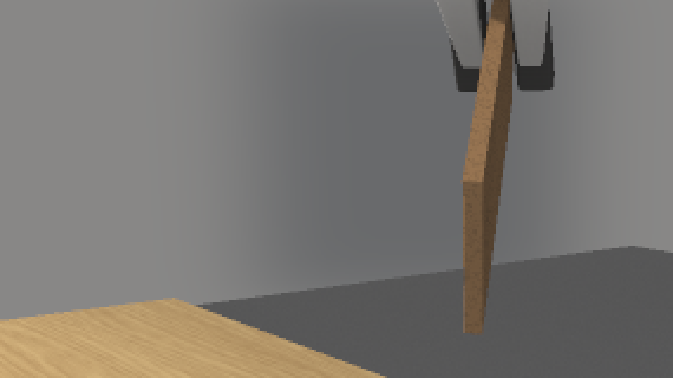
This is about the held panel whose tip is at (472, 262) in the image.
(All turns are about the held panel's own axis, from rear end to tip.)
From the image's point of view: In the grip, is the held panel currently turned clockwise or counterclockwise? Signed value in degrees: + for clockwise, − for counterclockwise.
6.5
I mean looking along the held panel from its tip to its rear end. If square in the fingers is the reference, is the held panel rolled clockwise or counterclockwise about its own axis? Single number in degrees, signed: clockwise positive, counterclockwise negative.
6.5
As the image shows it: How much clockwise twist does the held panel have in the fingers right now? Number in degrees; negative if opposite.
6.5
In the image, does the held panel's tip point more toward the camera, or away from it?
Toward
